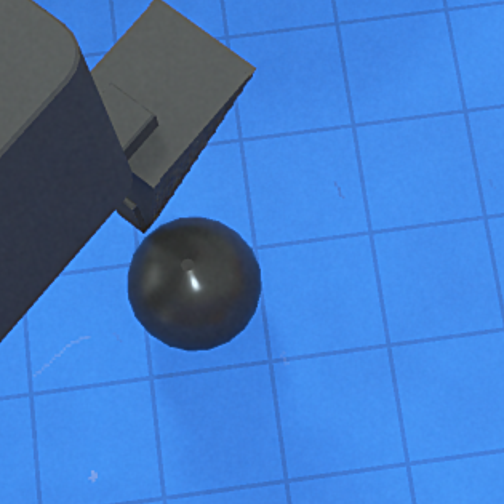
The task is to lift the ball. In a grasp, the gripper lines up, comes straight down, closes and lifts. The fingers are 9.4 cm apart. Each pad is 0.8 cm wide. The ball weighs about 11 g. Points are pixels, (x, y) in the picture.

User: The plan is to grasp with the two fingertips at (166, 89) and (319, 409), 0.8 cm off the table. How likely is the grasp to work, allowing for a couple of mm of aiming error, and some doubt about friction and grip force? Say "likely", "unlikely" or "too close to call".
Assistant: too close to call
